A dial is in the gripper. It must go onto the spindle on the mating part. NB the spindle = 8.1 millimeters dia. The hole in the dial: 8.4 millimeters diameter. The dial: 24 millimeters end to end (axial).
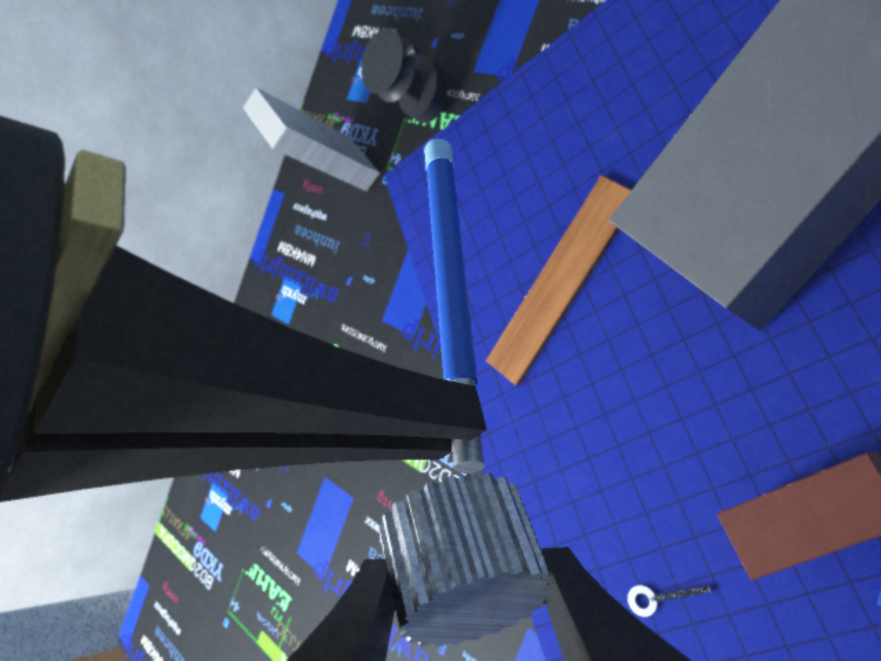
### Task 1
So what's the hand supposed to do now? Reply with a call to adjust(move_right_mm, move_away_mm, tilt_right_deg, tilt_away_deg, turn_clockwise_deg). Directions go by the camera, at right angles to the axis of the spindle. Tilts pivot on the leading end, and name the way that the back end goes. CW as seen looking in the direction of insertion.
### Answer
adjust(5.9, 7.3, -11, 8, 0)
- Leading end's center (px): [450, 515]
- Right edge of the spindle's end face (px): [484, 465]
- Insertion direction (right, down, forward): [-0.07, -0.81, 0.58]
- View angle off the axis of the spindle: 66°
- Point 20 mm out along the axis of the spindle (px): [476, 542]
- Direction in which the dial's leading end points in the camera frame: [-0.25, -0.70, 0.67]
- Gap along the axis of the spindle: 15.2 mm
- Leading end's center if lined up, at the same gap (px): [474, 523]
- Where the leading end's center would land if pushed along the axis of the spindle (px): [445, 457]
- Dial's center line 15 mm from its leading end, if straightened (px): [455, 578]
